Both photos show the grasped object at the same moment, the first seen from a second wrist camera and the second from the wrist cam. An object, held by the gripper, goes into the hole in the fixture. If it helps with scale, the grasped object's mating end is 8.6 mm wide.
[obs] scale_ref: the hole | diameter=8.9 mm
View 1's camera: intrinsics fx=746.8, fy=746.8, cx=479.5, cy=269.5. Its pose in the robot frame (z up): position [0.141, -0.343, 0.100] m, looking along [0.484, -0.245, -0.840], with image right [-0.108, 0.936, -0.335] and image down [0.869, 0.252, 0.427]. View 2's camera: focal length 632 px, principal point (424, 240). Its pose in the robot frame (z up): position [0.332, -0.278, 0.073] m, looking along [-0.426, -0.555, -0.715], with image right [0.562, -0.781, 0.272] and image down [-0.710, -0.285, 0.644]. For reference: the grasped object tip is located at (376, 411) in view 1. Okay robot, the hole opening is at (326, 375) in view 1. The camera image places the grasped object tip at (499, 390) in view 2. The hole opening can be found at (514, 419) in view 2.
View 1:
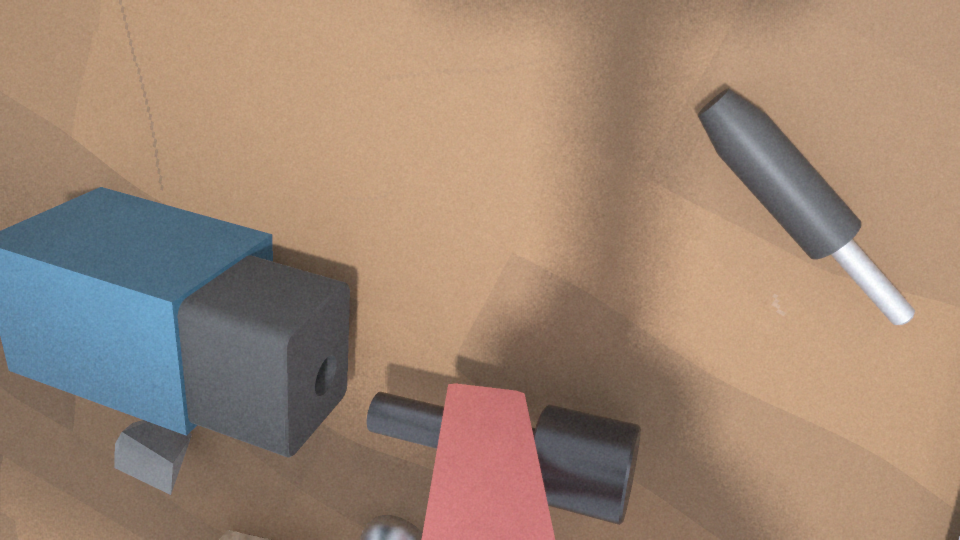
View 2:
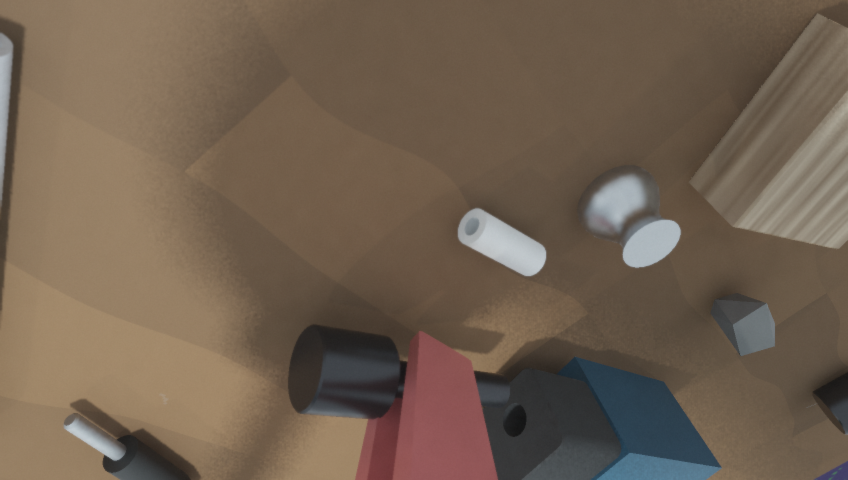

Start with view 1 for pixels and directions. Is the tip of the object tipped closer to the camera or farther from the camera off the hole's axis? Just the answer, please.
Farther
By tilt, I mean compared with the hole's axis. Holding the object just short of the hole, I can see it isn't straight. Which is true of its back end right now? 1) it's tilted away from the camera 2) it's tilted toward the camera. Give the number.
2
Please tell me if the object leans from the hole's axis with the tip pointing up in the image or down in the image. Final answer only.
Down
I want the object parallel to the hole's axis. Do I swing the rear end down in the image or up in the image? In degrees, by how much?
Down, 4°
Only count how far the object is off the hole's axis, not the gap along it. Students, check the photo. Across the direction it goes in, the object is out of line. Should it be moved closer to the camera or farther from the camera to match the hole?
Closer
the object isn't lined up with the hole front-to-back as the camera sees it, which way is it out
back, away from the camera
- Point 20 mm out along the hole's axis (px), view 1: (413, 404)
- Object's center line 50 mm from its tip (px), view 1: (610, 469)
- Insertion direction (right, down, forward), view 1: [-0.94, -0.25, 0.24]
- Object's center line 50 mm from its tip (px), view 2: (322, 370)
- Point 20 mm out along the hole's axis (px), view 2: (458, 409)
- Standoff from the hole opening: 10.8 mm
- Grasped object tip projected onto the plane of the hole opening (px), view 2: (527, 397)
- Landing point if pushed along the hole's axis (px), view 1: (330, 396)
